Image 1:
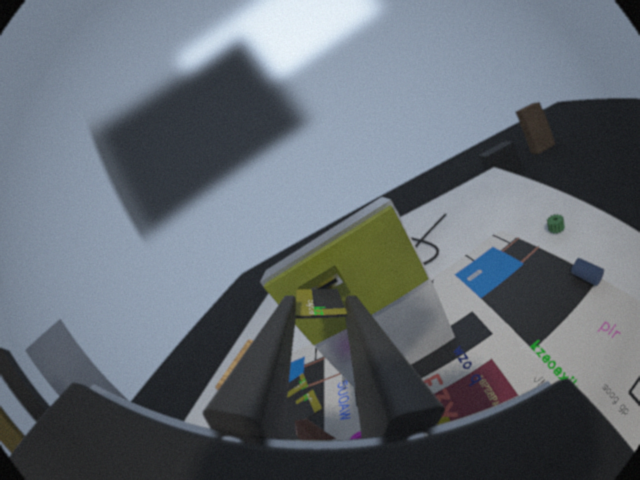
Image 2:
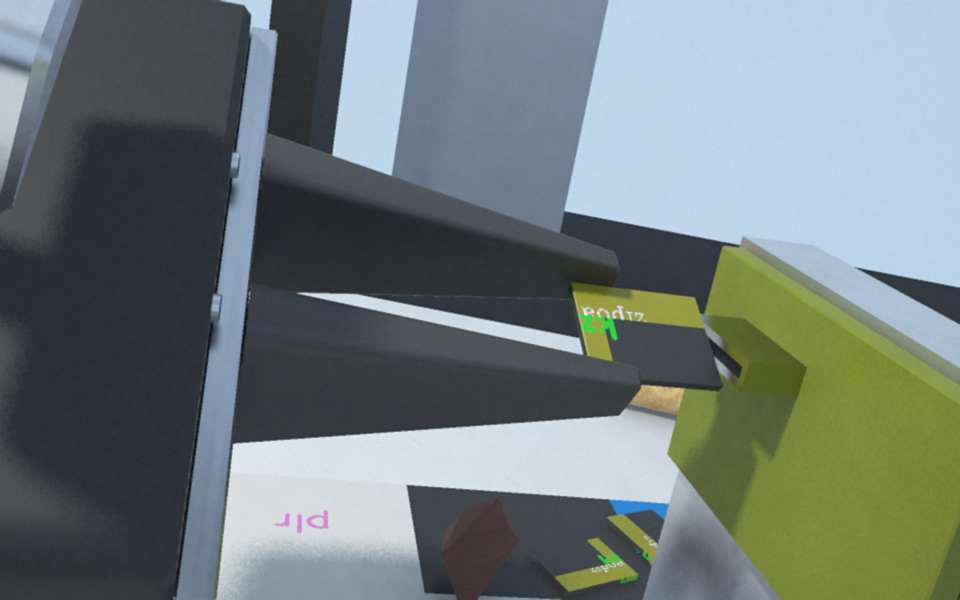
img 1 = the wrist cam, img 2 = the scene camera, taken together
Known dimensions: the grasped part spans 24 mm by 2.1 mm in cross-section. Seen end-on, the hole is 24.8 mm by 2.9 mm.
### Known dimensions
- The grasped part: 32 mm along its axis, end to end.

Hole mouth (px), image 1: (319, 290)
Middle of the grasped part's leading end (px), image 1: (317, 290)
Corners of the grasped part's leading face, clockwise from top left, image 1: (296, 289), (337, 288), (337, 291), (296, 292)
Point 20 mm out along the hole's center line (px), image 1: (320, 307)
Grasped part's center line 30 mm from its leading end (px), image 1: (321, 314)
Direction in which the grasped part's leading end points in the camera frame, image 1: [-0.08, -0.17, 0.98]
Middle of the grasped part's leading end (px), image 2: (706, 343)
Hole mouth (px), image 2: (715, 350)
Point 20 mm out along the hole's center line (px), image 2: (633, 342)
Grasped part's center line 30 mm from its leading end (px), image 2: (588, 330)
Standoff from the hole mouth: 2.1 mm
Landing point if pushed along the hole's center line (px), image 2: (715, 344)
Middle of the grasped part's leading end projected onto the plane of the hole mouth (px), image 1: (317, 289)

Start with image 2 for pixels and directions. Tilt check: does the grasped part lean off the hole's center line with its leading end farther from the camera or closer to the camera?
Farther

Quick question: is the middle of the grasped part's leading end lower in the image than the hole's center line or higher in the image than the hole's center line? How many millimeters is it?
Higher, 1.4 mm

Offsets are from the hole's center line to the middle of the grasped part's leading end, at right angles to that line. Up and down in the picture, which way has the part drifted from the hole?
Up

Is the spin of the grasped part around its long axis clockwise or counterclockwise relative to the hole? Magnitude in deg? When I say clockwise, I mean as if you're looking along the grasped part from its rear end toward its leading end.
Clockwise, 33°

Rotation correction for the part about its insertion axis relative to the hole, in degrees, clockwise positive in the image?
-33

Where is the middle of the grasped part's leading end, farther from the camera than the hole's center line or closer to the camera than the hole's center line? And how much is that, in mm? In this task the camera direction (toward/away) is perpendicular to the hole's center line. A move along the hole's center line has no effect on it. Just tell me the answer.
Farther, 0.4 mm

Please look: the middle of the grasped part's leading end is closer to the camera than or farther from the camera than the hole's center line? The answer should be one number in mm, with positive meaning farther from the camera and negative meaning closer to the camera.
0.4
